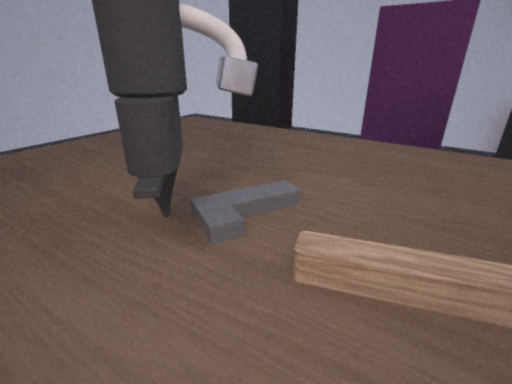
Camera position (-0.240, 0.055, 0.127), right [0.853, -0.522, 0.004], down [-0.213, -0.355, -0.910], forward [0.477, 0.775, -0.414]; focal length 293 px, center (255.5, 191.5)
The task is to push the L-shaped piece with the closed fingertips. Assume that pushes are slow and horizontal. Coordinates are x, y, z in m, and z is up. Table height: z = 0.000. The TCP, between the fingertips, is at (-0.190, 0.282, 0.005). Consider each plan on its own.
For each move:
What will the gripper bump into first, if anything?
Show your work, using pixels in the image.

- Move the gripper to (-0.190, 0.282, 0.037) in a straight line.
Path of the gripper's tip: (166, 214) to (162, 179)
Height above the table: 0.005 m to 0.037 m
Nothing is in the way.
Answer: Nothing

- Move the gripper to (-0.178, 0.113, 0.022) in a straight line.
Path of the gripper's tip: (166, 214) to (312, 345)
Height above the table: 0.005 m to 0.022 m
Nothing is in the way.
Answer: Nothing
